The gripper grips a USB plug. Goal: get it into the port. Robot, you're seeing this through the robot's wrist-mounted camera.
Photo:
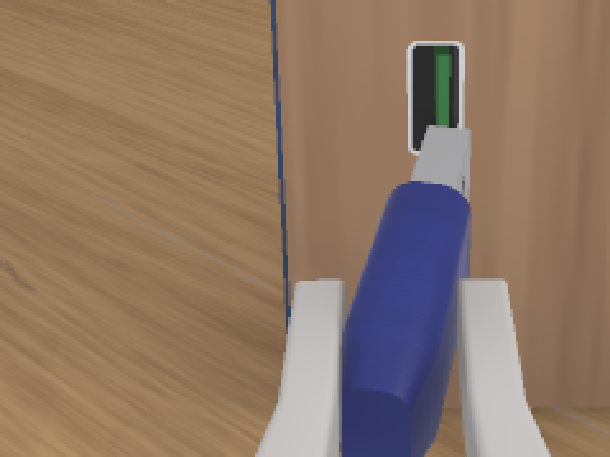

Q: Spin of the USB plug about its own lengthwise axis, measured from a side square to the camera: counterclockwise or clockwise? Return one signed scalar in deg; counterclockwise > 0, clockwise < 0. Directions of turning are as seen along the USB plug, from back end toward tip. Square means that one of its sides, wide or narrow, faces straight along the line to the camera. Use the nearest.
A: +11

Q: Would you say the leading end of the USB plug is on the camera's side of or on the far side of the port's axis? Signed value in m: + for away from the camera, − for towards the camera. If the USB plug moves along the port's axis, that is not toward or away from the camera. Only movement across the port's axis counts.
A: +0.004

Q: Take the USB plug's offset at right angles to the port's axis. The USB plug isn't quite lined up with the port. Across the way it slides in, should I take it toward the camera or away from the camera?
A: toward

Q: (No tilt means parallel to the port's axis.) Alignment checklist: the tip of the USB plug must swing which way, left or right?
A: left

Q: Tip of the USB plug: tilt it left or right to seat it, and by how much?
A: Left by 12°

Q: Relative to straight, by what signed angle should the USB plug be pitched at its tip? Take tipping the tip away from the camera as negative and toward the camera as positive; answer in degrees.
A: -7°

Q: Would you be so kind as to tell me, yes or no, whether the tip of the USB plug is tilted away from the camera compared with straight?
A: No

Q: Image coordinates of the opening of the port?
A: (435, 98)

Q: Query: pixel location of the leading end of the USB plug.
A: (448, 174)

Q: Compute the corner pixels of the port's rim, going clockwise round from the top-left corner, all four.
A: (412, 44), (459, 44), (458, 150), (412, 150)

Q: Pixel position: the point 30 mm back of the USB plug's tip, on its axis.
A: (392, 377)

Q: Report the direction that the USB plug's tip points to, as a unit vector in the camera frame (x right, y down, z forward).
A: [0.19, -0.51, 0.84]

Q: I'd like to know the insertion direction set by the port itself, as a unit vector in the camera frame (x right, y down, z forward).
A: [0.00, -0.39, 0.92]

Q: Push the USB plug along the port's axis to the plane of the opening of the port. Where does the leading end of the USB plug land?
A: (444, 133)
